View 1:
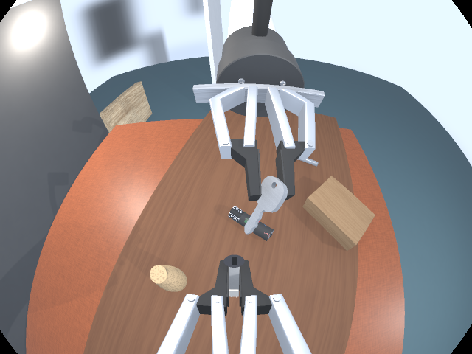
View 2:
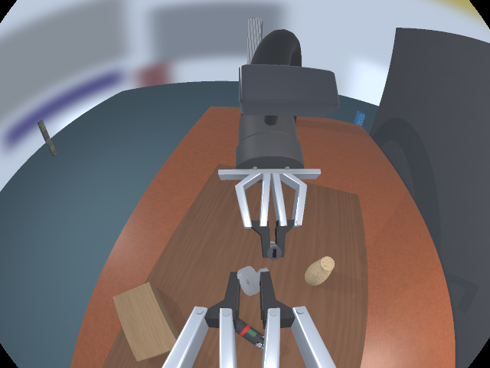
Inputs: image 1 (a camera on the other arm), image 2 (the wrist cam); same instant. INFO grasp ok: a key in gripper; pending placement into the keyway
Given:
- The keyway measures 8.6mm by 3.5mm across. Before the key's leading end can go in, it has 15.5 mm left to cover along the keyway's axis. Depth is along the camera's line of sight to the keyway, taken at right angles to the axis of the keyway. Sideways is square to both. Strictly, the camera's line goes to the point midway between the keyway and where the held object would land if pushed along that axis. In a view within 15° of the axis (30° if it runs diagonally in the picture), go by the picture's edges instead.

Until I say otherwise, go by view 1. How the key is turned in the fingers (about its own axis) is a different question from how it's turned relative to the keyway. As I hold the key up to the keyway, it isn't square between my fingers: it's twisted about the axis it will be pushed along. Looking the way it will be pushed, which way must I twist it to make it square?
Clockwise
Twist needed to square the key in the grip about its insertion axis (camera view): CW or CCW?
CW
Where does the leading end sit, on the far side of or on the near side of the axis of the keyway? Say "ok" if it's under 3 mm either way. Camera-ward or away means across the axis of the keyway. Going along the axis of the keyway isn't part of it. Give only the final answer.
far side
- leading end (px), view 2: (266, 270)
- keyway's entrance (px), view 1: (234, 260)
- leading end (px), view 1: (246, 232)
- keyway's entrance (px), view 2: (274, 253)
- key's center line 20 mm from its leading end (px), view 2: (257, 276)
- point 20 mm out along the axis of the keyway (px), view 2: (277, 258)
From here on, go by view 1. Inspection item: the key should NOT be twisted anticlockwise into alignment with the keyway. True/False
True
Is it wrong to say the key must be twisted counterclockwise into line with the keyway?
Yes
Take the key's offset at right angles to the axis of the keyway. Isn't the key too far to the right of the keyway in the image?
Yes
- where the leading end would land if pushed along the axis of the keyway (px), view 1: (245, 250)
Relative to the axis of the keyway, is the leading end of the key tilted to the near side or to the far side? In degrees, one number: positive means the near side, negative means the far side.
-4
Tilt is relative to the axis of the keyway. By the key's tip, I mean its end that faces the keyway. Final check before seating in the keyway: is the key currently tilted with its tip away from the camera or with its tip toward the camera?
It is tilted with its tip 4° away from the camera.
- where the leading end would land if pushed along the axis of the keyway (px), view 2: (265, 265)
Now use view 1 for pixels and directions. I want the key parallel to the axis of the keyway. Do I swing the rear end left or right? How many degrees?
27 degrees left
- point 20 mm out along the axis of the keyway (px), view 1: (234, 236)
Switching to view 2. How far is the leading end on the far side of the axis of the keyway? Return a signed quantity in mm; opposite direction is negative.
+7.6
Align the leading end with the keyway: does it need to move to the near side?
yes
